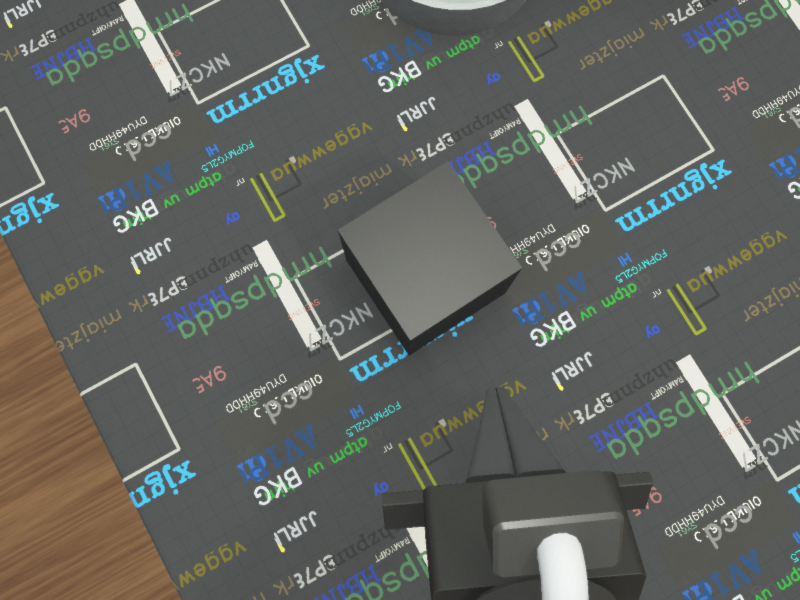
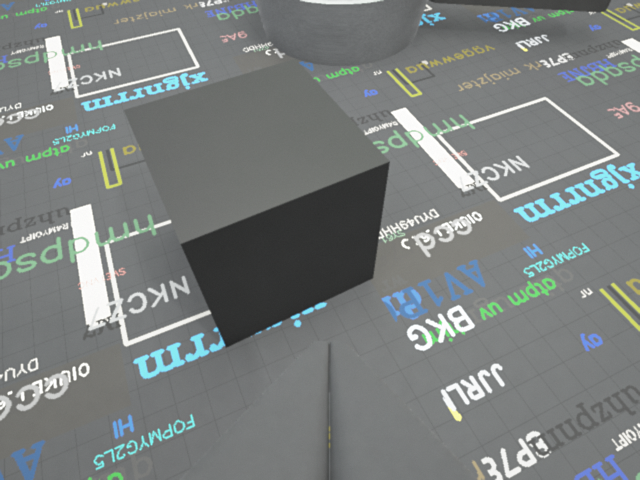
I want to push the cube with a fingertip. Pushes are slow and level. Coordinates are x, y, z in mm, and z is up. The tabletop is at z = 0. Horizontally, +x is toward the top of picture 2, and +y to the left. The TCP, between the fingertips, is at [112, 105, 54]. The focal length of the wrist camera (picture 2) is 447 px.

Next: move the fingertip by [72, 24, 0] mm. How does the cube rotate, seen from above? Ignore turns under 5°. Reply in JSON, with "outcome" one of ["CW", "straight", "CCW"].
{"outcome": "straight"}

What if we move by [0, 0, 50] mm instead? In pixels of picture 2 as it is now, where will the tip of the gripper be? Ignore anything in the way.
[329, 219]
